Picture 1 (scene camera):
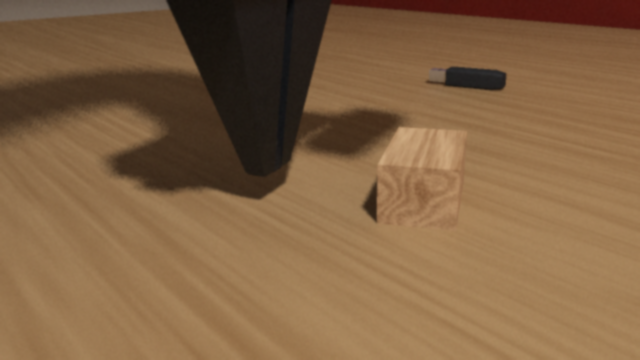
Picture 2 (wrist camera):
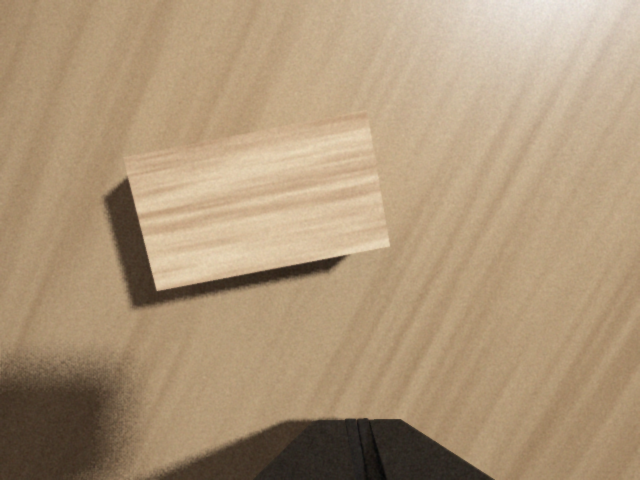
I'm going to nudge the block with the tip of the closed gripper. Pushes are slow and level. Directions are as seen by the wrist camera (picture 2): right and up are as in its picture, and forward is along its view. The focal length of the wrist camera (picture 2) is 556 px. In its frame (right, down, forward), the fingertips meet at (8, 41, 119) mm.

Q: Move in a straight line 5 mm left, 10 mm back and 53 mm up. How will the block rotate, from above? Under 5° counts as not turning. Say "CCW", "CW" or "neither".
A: CCW
